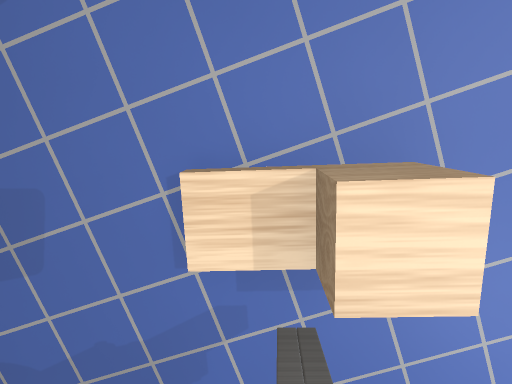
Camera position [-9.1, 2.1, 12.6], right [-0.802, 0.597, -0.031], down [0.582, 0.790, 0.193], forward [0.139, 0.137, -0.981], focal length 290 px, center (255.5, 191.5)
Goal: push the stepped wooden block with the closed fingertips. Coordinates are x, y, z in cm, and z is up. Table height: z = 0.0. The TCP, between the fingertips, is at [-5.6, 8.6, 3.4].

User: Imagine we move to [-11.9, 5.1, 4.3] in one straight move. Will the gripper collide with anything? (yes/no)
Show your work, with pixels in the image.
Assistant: Path of the gripper's tip: [296, 342] to [409, 160]
Height above the table: 3.4 cm to 4.3 cm
After 1.3 cm, a finger hits the stepped wooden block at [328, 300].
Answer: yes

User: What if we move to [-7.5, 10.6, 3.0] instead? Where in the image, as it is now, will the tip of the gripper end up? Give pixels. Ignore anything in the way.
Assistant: [366, 346]

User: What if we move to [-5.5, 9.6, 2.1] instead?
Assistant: [304, 338]
